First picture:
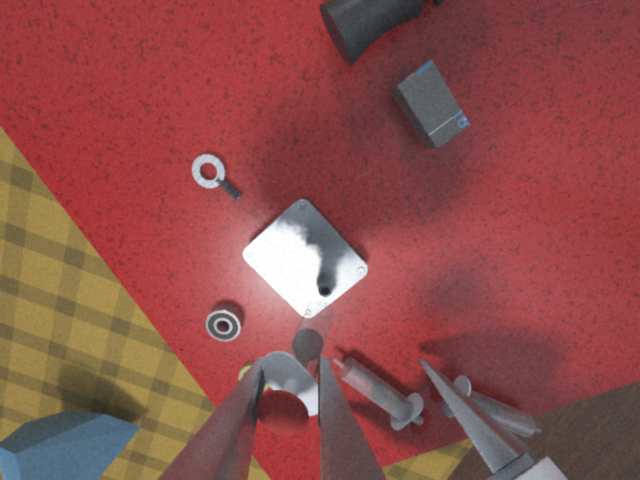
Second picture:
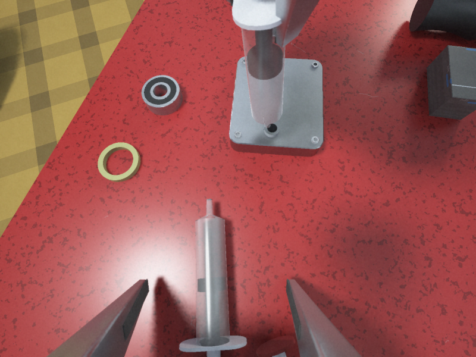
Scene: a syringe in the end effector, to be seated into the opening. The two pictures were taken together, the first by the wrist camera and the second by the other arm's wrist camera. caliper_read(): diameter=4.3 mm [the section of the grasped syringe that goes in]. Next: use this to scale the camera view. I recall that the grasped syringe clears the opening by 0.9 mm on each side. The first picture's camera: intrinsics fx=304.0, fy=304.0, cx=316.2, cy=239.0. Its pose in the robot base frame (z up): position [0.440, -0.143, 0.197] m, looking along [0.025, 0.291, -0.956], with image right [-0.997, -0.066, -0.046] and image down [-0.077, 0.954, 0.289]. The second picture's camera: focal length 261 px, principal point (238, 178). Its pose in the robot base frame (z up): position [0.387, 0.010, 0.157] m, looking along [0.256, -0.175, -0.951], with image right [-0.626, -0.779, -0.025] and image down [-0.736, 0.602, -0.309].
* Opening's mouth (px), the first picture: (325, 291)
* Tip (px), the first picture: (323, 301)
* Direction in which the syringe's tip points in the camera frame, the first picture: [0.20, -0.28, 0.94]
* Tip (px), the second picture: (267, 125)
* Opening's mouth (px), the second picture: (272, 127)
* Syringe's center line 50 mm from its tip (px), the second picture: (264, 52)
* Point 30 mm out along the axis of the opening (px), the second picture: (278, 98)
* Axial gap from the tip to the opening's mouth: 6.5 mm
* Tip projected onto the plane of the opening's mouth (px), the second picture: (266, 130)
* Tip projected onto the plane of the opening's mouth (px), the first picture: (323, 296)
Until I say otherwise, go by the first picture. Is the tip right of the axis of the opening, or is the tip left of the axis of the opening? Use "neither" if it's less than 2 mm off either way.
neither
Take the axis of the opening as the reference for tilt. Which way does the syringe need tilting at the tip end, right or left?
Left
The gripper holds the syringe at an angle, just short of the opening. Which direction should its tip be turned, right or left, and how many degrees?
Left, 9 degrees
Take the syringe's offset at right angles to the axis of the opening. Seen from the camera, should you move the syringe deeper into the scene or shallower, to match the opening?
Shallower
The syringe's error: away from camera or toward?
Away from the camera.
